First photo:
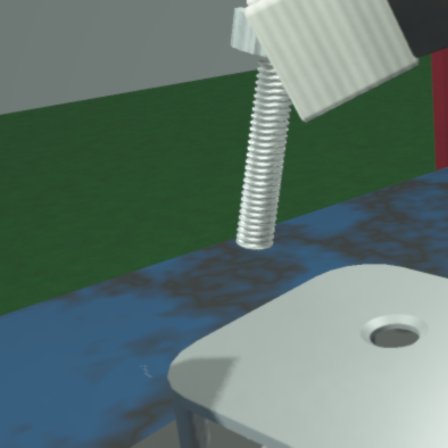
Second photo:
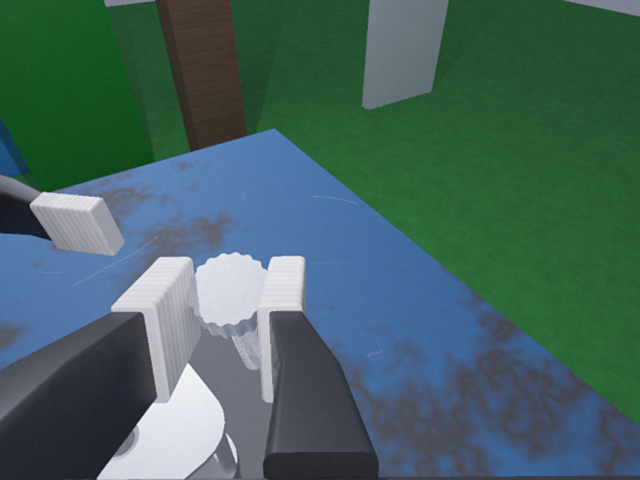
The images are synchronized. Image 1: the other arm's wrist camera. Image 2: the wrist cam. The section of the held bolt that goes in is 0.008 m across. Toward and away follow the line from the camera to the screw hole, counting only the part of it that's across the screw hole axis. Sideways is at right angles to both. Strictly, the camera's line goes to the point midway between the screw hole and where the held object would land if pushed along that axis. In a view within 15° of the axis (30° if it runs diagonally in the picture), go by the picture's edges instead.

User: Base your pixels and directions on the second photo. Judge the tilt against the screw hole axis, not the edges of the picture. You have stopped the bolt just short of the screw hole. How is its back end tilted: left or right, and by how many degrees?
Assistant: Left, 7°

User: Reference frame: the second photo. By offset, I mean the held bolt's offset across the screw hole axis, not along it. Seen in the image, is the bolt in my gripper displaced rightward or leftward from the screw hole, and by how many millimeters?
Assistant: Rightward, 45 mm

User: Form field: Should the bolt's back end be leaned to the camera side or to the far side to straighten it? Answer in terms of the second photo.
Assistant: The back end should be leaned 11° to the far side.
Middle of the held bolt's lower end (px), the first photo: (254, 243)
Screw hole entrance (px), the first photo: (394, 330)
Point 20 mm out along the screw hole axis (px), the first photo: (388, 224)
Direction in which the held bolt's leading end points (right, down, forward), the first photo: [-0.18, 0.95, 0.26]
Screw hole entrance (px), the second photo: (117, 439)
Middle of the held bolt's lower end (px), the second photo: (255, 358)
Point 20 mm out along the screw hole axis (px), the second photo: (92, 407)
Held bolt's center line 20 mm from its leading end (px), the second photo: (246, 335)
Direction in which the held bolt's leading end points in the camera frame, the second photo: [0.00, 0.58, 0.82]
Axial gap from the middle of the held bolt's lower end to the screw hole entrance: 4 mm
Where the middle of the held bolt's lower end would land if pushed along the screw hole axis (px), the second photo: (256, 365)
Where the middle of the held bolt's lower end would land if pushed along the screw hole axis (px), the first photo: (256, 262)

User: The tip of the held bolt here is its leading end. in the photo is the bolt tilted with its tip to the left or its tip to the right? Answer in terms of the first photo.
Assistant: left

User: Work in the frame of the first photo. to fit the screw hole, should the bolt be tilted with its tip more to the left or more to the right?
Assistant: right
